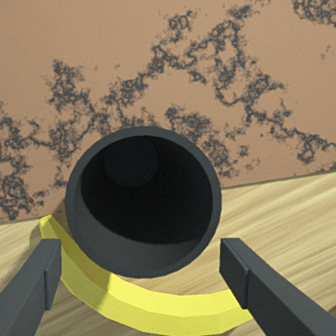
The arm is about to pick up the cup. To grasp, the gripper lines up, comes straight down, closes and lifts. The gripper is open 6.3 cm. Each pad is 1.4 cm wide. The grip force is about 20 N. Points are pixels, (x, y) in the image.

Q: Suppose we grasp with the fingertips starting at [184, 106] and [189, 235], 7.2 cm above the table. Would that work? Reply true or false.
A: false
